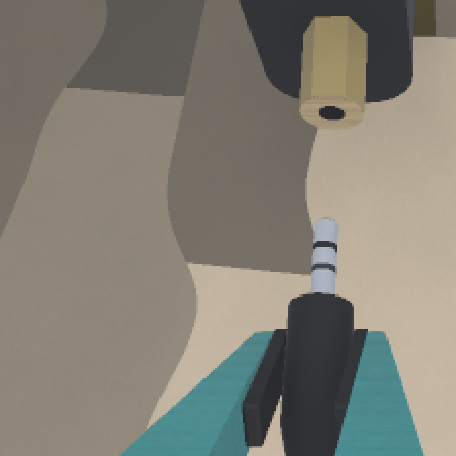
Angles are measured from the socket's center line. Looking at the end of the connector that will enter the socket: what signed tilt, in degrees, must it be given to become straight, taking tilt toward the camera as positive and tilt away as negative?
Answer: 8°

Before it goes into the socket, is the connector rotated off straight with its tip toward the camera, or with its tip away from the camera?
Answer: It's rotated with its tip away from the camera.
